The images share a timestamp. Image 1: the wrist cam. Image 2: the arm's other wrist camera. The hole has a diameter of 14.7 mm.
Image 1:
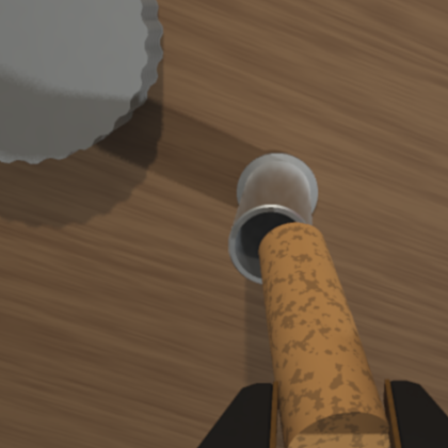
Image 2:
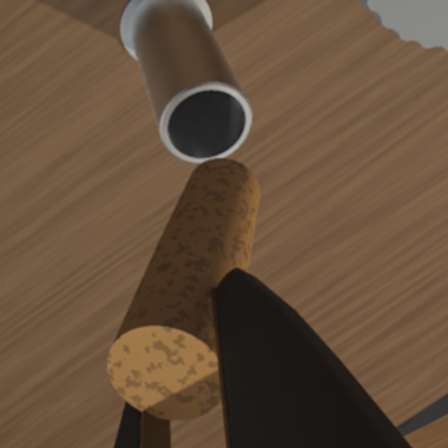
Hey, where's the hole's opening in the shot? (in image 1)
(270, 246)

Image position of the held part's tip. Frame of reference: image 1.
(292, 249)

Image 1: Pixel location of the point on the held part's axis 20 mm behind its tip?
(310, 327)

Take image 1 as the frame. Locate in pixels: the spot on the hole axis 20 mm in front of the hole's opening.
(266, 282)

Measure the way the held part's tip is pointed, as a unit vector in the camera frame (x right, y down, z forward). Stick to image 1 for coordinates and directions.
[-0.24, -0.52, 0.82]

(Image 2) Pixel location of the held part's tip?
(224, 189)

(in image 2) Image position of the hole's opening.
(207, 124)

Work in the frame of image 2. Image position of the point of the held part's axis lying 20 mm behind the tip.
(201, 261)

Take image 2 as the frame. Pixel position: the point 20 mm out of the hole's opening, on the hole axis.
(233, 189)

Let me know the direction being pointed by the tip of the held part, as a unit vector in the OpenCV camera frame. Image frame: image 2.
[0.17, -0.38, 0.91]

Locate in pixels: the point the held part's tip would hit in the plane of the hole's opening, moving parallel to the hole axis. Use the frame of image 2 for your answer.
(208, 150)

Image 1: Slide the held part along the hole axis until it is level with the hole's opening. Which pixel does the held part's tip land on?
(292, 229)

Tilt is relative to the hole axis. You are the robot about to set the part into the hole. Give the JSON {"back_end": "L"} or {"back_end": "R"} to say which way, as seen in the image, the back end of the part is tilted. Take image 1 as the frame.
{"back_end": "R"}

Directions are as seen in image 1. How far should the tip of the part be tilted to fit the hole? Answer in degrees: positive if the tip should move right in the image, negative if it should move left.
+11°

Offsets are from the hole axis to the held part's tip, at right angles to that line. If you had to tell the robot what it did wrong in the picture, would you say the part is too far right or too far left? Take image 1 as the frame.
I'd say it's too far right.

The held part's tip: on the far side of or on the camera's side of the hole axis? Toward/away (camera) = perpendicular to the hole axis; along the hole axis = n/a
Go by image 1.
Camera's side

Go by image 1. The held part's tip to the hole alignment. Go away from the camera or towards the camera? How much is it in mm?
3.9 mm away

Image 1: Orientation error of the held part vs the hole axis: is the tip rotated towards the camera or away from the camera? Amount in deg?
21 deg towards

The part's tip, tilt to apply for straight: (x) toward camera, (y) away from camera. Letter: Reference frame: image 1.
y

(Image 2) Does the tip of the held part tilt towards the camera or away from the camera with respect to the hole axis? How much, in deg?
12 deg away
